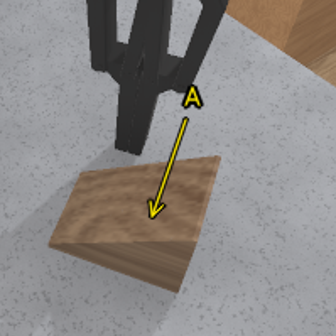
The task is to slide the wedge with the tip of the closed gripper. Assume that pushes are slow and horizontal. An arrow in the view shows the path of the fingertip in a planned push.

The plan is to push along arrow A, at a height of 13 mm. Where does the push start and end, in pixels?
From [185, 119] to [152, 215]

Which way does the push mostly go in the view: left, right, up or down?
down

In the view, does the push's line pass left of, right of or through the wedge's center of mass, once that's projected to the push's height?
Through it

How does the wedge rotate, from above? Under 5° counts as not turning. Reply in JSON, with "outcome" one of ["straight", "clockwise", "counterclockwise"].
{"outcome": "straight"}
